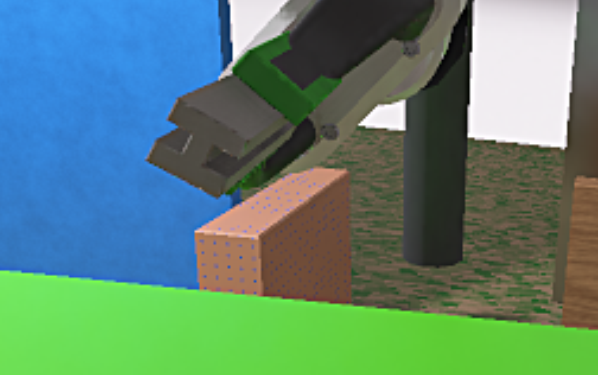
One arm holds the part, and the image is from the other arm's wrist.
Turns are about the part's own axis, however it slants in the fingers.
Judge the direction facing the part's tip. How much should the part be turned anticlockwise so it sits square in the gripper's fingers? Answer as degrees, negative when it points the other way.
-13

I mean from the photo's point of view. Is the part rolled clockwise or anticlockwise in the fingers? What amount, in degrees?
anticlockwise, 13°

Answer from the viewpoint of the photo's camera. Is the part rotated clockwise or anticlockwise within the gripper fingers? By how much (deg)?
anticlockwise, 13°

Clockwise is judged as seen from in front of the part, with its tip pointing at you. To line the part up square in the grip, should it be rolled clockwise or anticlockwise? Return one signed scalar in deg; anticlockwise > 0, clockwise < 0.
-13
